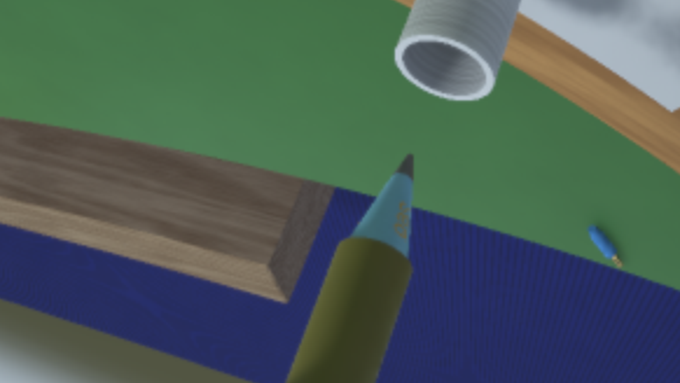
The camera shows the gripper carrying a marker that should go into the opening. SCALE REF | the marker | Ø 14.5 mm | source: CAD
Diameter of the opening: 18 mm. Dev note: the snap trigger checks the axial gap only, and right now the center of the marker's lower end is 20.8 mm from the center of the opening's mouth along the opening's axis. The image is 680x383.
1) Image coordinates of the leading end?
(410, 155)
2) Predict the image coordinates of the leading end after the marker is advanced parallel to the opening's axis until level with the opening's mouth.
(440, 75)
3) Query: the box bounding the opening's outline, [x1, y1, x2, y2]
[402, 40, 486, 95]
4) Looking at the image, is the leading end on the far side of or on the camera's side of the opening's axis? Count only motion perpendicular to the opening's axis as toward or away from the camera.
Far side
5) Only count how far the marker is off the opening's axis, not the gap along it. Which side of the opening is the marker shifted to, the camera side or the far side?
The far side, 2.9 mm.
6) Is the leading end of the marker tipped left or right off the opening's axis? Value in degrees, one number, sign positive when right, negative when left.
-1.4
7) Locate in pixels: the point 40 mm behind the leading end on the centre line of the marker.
(350, 327)
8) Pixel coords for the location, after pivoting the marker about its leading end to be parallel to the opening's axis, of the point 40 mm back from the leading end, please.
(341, 335)
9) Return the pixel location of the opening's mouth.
(443, 69)
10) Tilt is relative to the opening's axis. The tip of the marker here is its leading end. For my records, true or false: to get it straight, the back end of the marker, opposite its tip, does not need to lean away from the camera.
False
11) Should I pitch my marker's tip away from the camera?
No.
